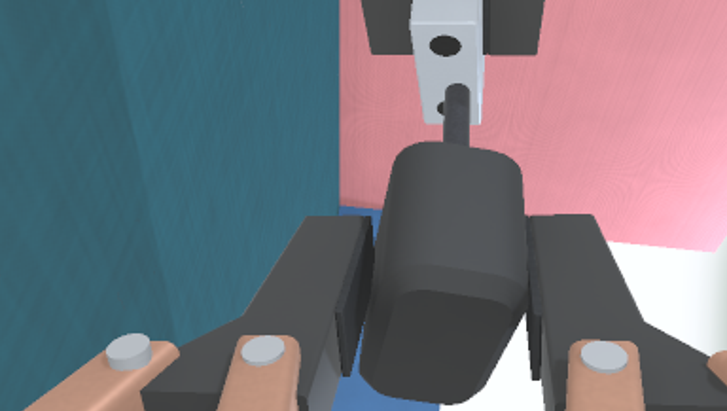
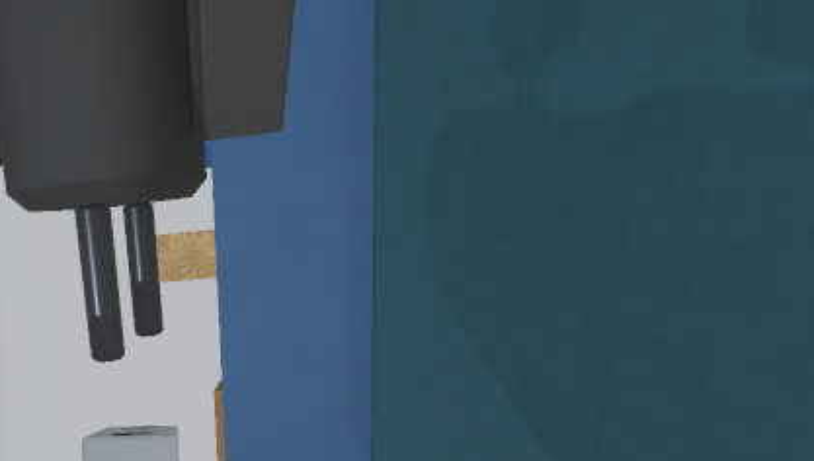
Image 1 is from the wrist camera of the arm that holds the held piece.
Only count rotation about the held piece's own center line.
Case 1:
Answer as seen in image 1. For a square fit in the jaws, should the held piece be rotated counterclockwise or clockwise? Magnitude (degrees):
Counterclockwise, 15°
